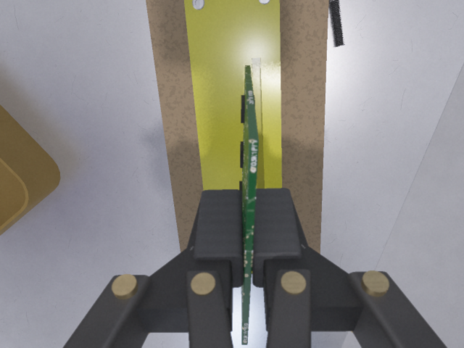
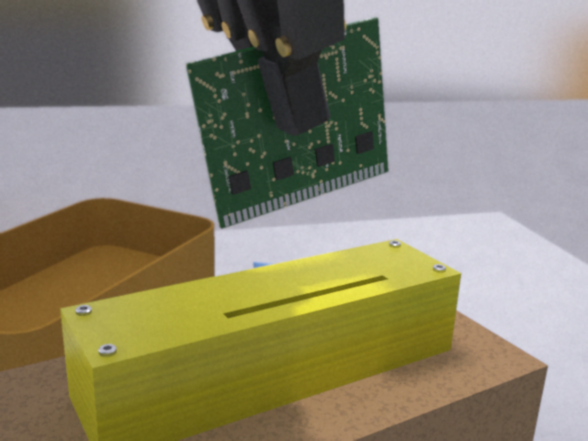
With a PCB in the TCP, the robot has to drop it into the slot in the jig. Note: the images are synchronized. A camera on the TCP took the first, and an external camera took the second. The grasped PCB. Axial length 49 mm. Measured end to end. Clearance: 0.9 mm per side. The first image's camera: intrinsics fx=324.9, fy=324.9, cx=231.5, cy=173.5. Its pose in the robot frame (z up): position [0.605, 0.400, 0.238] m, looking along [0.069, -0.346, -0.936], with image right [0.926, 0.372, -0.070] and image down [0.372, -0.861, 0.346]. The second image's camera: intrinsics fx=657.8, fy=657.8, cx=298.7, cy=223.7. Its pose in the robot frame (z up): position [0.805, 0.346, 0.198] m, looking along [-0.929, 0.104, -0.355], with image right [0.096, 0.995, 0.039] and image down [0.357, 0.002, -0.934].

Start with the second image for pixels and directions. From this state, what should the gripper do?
Swing the PCB's rear end 9 degrees to the right and 8 degrees further from the camera, pivoting on its leading end. Twist it 5 degrees anticlockwise, as seen from its rear end. Move the PCB 2.5 mm to the right and 4.2 mm nearer to the camera. Then guide it straight in.

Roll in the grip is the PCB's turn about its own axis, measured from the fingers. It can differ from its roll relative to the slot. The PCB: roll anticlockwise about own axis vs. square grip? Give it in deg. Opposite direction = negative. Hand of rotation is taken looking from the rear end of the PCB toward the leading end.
-3
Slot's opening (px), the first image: (258, 132)
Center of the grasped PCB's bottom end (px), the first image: (244, 153)
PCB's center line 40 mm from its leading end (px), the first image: (247, 236)
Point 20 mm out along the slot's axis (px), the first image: (259, 145)
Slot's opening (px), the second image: (311, 295)
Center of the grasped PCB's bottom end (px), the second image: (308, 198)
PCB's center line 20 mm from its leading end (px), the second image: (300, 138)
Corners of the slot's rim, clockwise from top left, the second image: (222, 313), (382, 275), (388, 279), (227, 318)
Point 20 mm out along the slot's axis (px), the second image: (314, 237)
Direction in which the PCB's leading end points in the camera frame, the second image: [0.12, 0.87, 0.48]
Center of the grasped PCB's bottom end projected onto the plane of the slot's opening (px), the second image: (303, 288)
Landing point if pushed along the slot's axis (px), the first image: (247, 132)

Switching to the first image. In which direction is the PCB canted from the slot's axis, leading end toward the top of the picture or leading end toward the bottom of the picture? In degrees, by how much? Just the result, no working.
Up, 12 degrees

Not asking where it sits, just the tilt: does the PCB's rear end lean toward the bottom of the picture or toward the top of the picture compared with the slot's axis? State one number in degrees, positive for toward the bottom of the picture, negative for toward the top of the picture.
12
